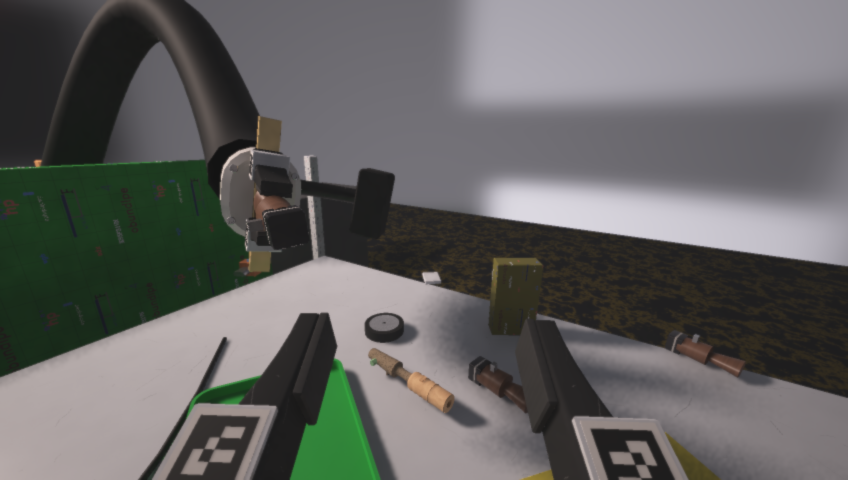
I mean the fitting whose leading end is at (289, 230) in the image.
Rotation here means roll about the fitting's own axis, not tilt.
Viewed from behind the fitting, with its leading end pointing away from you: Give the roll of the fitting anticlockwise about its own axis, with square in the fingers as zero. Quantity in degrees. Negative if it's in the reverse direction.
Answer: -15
